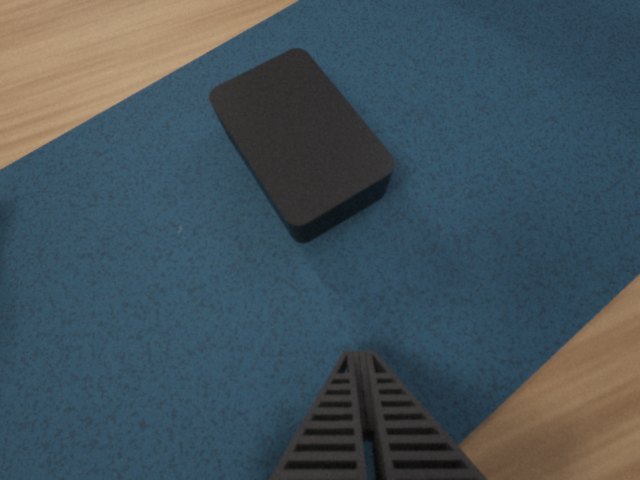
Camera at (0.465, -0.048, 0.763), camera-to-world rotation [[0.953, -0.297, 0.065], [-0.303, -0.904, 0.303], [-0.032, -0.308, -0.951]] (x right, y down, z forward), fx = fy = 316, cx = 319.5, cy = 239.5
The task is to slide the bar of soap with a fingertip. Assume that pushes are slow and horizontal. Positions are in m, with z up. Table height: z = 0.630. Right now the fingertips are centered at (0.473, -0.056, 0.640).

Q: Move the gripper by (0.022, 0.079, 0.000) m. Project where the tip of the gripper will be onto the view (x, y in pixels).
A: (344, 159)

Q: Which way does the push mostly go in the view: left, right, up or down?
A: up

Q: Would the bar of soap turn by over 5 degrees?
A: Yes

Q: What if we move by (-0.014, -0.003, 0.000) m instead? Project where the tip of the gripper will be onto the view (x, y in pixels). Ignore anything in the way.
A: (322, 377)
